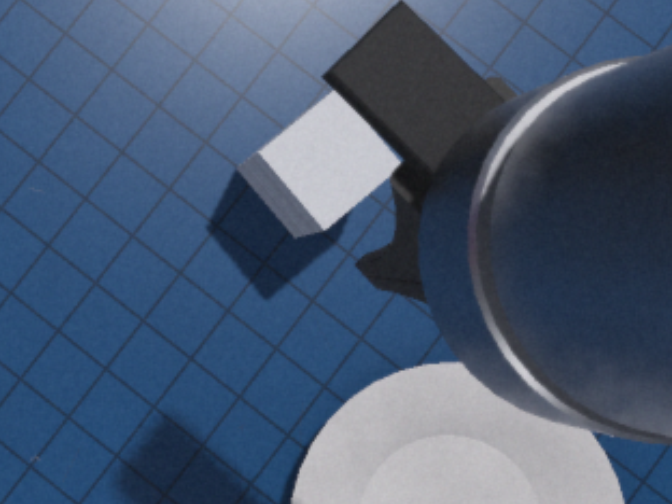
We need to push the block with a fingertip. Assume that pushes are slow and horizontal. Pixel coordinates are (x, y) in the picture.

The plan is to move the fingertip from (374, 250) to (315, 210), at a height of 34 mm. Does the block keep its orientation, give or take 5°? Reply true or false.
false
